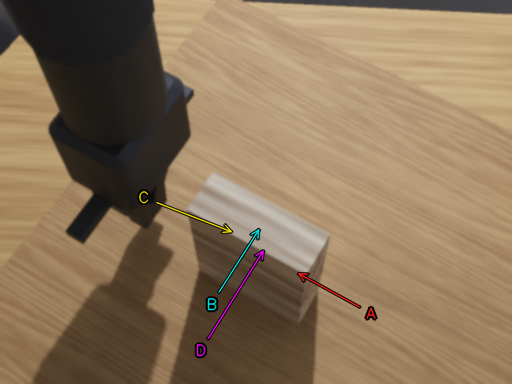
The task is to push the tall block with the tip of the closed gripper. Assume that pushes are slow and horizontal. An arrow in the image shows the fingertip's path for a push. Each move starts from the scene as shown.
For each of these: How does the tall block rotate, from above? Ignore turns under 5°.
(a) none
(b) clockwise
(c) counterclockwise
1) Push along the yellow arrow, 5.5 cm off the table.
a
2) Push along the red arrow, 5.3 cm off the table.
a
